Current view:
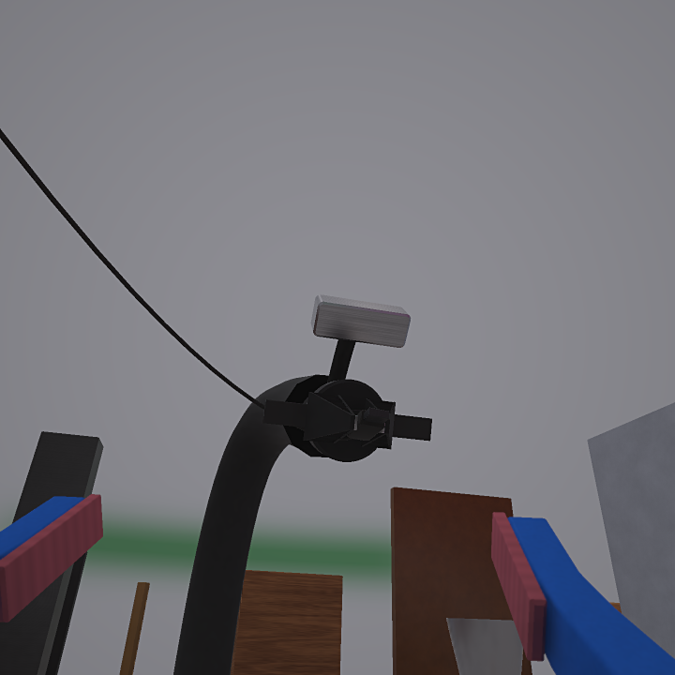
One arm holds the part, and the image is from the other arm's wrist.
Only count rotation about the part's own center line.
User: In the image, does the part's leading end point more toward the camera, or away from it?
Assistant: toward
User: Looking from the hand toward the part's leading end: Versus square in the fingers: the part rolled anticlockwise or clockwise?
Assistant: anticlockwise
